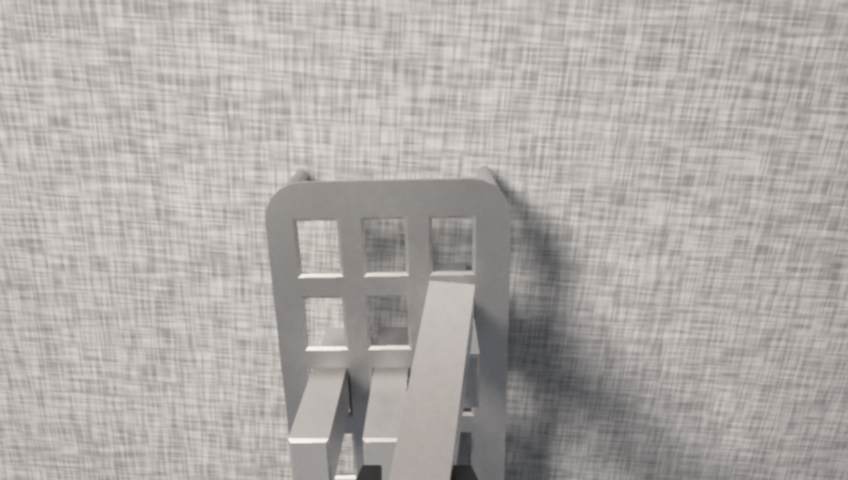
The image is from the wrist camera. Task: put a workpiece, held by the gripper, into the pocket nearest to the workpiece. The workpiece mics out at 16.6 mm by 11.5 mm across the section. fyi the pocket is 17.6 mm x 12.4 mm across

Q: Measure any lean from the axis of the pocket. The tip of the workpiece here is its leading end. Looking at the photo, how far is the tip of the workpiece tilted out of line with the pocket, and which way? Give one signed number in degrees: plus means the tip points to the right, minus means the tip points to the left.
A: 11°

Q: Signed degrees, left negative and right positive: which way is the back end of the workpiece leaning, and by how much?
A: -11°

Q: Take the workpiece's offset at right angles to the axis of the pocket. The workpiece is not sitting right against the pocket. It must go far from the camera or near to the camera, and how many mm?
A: Near to the camera, by 4.0 mm.

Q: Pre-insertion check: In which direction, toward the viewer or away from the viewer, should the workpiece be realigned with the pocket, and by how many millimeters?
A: Toward the viewer, 4.0 mm

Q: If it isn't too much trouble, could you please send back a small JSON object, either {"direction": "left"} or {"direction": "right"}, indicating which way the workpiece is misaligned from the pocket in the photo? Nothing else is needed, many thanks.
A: {"direction": "left"}

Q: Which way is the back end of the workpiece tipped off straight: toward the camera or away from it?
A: The back end is tipped away from the camera.

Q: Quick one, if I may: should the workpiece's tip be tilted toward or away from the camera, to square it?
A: Away
